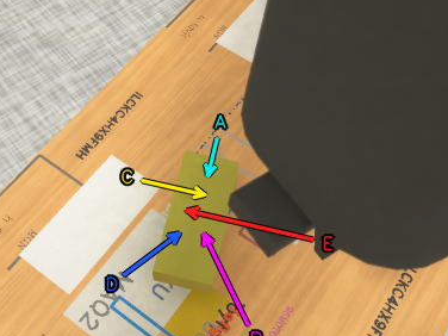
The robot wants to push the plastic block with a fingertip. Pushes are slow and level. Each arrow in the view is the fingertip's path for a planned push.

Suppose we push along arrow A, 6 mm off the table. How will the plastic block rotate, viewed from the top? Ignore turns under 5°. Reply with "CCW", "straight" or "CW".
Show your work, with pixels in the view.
The push goes from [217, 138] to [208, 175].
In the view, it goes mostly down.
The center of mass is at [197, 219].
The push's line passes through the center of mass.
Pushing down, through the center of mass, slides it with almost no turn.
Answer: straight
